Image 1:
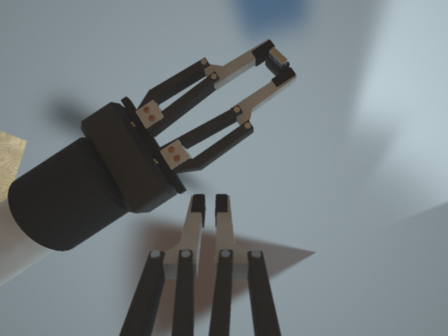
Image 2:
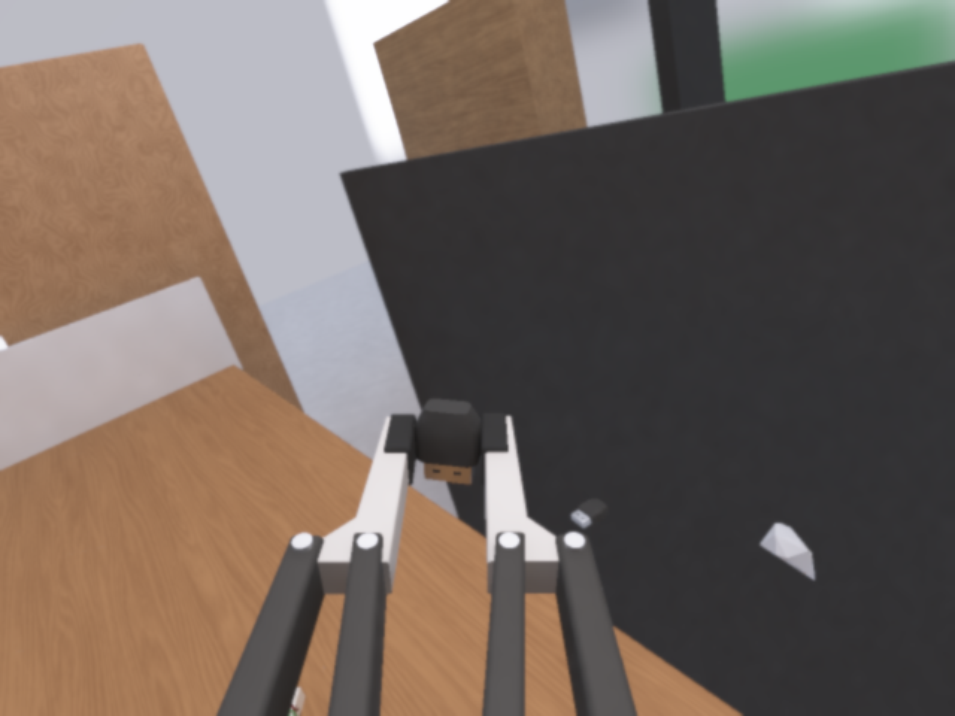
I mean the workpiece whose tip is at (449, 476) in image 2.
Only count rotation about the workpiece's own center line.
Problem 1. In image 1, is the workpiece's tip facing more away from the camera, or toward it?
toward
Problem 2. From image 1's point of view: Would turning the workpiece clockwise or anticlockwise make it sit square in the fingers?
clockwise
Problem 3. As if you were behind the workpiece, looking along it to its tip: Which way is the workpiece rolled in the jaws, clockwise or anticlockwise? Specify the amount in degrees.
clockwise, 10°
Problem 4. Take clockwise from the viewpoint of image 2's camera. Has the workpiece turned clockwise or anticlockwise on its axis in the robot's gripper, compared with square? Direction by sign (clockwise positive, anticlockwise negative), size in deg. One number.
10
